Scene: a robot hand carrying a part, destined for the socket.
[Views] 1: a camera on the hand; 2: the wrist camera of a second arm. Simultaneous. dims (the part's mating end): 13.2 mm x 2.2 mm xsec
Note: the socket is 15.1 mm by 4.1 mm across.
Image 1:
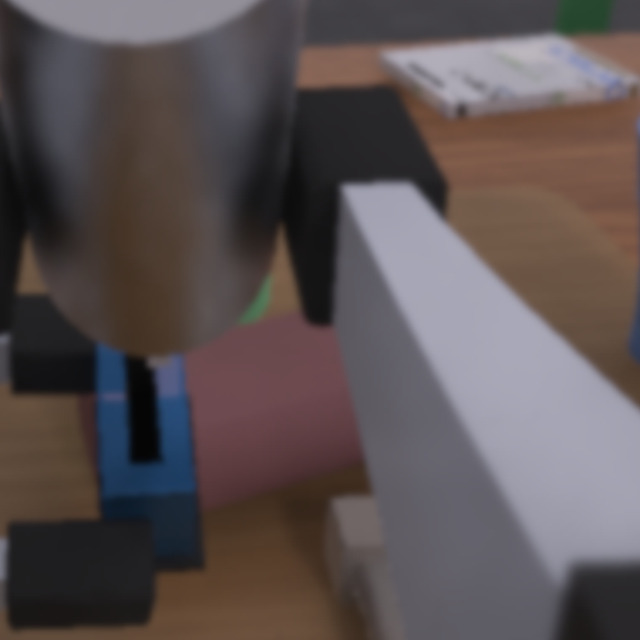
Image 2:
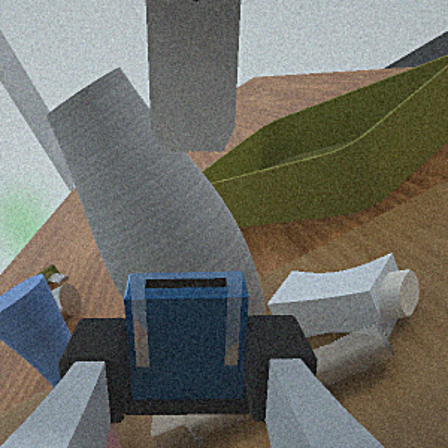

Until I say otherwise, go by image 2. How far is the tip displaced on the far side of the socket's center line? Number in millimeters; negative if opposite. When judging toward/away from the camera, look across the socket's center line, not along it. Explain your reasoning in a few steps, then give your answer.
Image 2: tip at [192, 150], socket at [185, 283]
Image 1: tip at [158, 324], socket at [142, 406]
Let g be the gap along the axis, d the offset away from image 2's camera, and s the offset to the right in image 2
s ≈ 1.4 mm
In image 2 it looks 21.3 mm out along the axis: 0.91 g + 0.41 d = 21.3
In image 1 it looks 2.3 mm across the axis (right is positive): 1.0 d - 0.01 s = 2.3
Solving: g = 22.4 mm, d = 2.3 mm
=> 2.3
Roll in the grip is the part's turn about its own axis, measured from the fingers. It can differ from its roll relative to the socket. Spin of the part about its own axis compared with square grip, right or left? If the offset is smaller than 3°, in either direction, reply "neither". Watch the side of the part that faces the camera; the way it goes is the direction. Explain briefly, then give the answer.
Across its tip, its midline runs from [162, 150] to [223, 150]
Square in the fingers, that would run from [162, 150] to [223, 150]
So it's rolled about 0°
=> neither
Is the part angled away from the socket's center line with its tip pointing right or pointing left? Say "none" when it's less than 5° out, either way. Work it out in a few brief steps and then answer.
Tip at [192, 150]
10 mm back along its center line: [193, 79]
If it were straight, that would be at [192, 79]
The difference has a component of 0.5 px right
At about 6.59 px/mm, that's 0.5 / 6.59 = 0.1 mm
Its tail end leans asin(0.1 / 10) = 1° that way, so its tip points left
=> none
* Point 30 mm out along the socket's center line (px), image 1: [133, 275]
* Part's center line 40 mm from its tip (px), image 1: [146, 65]
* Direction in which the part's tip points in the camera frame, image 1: [0.05, 0.56, 0.83]
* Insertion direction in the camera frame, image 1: [0.05, 0.56, 0.82]
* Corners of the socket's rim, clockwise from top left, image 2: [145, 279], [226, 277], [227, 287], [144, 288]
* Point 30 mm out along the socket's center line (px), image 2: [183, 98]
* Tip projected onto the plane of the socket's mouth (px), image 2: [193, 277]
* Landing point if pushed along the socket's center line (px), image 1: [162, 415]
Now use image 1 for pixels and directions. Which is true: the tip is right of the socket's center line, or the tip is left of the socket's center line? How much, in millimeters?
Right, 2.3 mm
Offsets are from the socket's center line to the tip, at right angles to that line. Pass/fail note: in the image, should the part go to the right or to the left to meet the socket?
To the left
